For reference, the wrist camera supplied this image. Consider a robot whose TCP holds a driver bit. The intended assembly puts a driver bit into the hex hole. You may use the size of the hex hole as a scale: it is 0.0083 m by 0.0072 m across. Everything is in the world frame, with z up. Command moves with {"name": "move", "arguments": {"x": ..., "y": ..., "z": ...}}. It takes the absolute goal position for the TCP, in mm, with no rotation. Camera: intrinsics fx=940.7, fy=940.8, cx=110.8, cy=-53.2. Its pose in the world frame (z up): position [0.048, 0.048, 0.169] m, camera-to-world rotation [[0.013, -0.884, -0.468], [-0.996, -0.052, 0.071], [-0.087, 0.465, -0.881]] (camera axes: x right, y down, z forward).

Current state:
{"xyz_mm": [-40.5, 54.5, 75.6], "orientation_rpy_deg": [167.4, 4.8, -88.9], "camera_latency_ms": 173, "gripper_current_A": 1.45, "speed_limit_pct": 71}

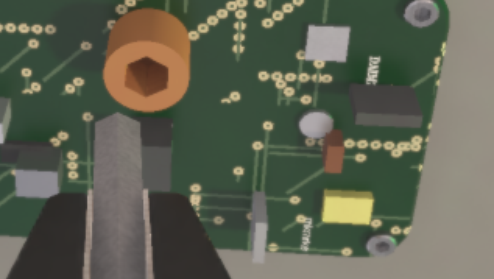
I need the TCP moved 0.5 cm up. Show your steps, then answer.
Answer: Now at [-40.5, 54.5, 75.6]
Move by [0.0, 0.0, 5.0]
x: -40.5 + 0.0 = -40.5
y: 54.5 + 0.0 = 54.5
z: 75.6 + 5.0 = 80.6
Answer: {"name": "move", "arguments": {"x": -40.5, "y": 54.5, "z": 80.6}}
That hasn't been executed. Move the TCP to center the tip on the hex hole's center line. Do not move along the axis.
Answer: {"name": "move", "arguments": {"x": -43.2, "y": 51.2, "z": 75.6}}
